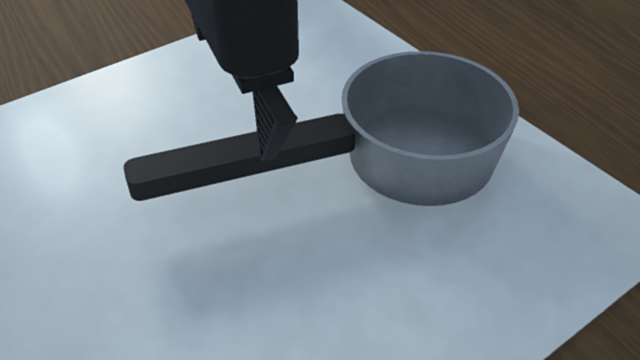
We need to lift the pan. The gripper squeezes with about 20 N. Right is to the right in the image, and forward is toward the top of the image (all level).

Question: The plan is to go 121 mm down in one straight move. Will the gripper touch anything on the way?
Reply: Yes.
